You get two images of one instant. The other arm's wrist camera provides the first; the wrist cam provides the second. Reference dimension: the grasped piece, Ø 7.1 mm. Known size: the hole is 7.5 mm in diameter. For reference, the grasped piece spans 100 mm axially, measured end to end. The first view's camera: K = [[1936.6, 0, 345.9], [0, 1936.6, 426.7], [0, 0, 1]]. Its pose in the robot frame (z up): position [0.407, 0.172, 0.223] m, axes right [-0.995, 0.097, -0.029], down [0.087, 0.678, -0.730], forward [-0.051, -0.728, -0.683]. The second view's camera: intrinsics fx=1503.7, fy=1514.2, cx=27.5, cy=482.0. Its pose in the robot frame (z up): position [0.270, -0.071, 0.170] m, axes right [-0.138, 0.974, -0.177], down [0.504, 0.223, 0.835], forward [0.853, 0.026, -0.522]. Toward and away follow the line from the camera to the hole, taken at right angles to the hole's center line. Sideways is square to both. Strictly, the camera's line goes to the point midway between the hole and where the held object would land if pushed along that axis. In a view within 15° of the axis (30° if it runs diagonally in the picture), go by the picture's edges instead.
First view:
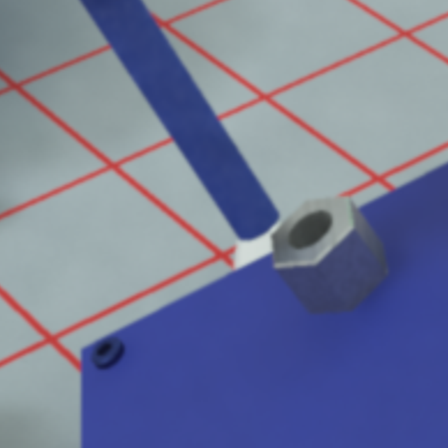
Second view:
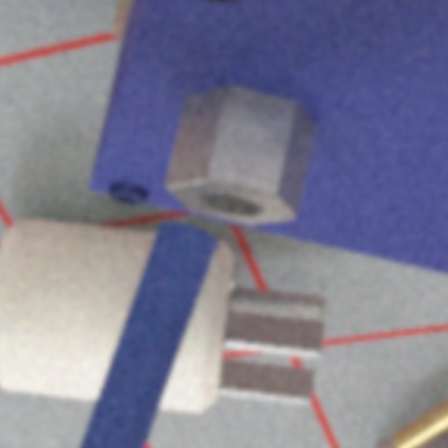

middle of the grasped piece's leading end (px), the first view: (258, 225)
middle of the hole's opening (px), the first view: (310, 229)
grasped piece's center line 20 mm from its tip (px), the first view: (188, 117)
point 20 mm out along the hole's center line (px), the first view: (238, 132)
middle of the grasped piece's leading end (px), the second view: (188, 234)
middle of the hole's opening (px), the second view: (230, 204)
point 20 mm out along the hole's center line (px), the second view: (192, 379)
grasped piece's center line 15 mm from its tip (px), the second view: (145, 354)
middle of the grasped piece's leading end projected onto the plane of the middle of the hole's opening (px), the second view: (193, 213)
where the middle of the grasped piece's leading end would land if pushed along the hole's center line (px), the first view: (267, 237)
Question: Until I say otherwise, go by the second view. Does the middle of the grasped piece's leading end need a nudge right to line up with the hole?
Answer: yes
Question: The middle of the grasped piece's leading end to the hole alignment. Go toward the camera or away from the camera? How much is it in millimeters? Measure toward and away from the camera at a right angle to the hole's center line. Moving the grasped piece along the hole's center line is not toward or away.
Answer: 6.5 mm toward
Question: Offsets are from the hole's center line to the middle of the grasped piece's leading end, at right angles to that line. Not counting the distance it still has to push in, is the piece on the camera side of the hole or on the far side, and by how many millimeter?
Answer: On the far side, 6.5 mm.
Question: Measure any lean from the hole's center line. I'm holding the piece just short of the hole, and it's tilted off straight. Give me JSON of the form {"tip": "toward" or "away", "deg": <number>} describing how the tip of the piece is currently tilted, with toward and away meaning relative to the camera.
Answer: {"tip": "away", "deg": 2}
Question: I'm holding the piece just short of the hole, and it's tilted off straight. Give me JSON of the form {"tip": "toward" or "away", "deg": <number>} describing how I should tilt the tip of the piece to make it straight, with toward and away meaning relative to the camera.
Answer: {"tip": "toward", "deg": 2}
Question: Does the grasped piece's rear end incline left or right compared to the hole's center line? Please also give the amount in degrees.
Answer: 7 deg left
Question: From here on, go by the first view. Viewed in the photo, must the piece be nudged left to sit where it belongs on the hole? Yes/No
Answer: No
